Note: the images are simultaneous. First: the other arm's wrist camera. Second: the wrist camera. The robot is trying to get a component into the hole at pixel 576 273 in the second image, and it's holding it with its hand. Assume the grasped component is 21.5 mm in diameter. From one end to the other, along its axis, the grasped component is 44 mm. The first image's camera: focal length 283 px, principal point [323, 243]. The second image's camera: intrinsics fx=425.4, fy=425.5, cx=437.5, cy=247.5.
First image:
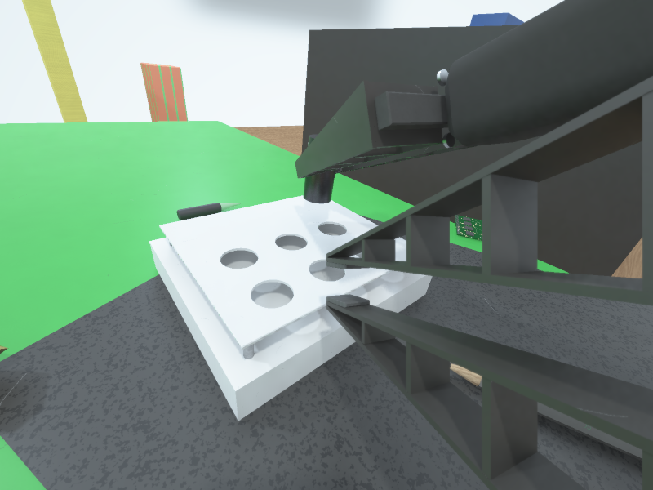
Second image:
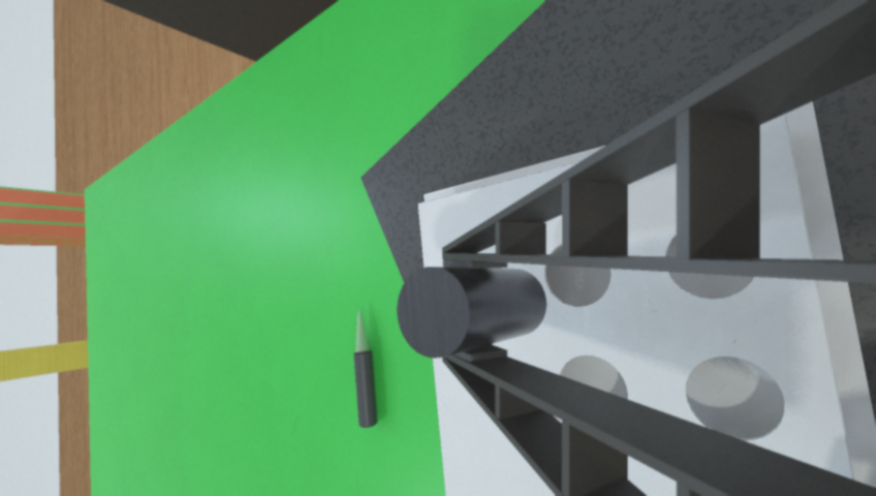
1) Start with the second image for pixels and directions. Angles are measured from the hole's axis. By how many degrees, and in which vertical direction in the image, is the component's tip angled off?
2° down

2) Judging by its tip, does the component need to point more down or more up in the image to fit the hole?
up

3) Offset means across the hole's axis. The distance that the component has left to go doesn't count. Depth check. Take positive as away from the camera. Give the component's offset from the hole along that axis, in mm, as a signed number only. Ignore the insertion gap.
+13.7

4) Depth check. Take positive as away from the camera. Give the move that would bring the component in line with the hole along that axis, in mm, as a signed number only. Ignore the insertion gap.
-13.7

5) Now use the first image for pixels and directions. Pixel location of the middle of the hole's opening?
[332, 228]

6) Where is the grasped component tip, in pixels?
[317, 198]

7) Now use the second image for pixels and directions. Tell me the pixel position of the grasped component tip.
[514, 302]

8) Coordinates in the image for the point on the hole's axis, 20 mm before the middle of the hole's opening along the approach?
[554, 274]

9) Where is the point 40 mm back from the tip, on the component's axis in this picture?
[441, 310]

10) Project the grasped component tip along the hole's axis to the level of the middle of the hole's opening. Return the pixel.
[541, 297]

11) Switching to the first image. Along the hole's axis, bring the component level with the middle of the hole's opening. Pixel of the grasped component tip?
[314, 223]
